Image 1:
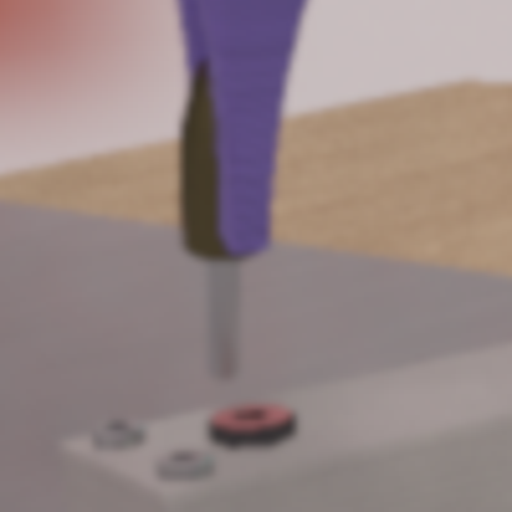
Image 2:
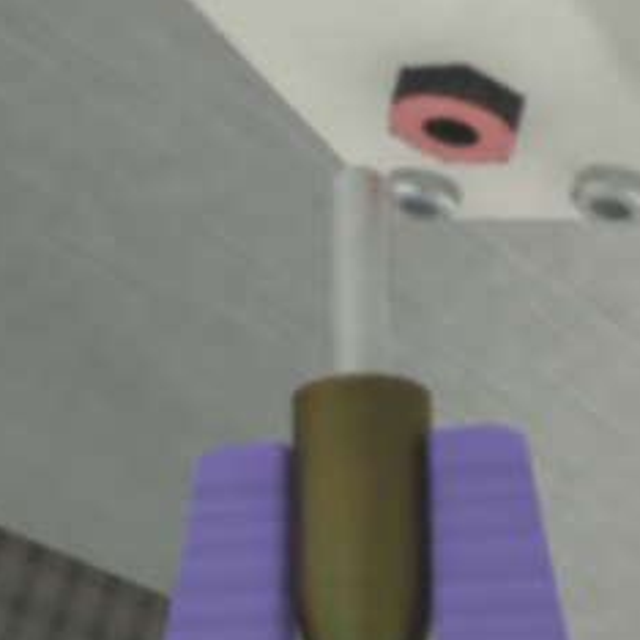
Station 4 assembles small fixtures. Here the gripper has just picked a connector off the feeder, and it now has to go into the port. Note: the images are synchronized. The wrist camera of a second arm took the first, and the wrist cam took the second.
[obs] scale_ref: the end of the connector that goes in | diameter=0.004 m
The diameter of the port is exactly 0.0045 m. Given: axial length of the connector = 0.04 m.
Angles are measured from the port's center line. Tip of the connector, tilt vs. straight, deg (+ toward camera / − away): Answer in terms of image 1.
-16°

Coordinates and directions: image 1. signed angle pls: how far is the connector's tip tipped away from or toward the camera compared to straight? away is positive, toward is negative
+16°

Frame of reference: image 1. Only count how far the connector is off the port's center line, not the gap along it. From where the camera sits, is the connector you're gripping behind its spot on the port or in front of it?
Behind

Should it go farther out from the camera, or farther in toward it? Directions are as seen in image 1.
Farther in toward the camera, 6.1 mm.

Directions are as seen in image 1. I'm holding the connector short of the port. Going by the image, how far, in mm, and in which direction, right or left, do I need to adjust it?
2.8 mm, right

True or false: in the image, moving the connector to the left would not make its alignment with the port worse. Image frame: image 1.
False

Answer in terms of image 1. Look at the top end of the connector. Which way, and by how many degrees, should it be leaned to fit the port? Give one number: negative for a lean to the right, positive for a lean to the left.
+4°

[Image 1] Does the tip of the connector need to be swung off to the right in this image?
Yes.

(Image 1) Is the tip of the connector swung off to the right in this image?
No.
